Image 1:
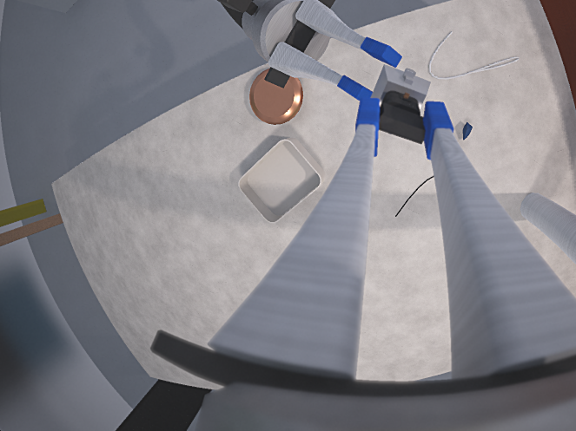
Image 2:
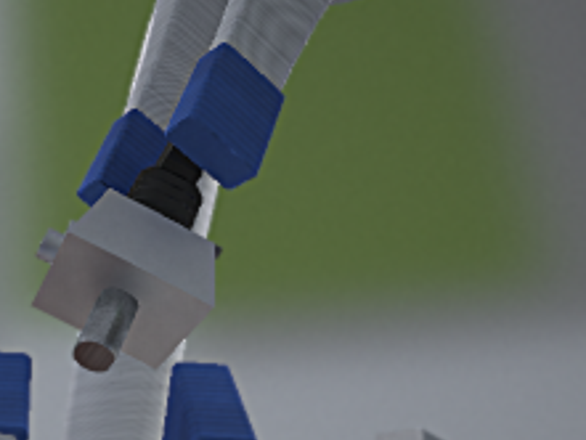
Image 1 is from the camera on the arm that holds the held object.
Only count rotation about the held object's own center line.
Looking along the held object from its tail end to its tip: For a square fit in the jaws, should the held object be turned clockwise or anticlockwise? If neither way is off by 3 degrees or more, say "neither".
Anticlockwise
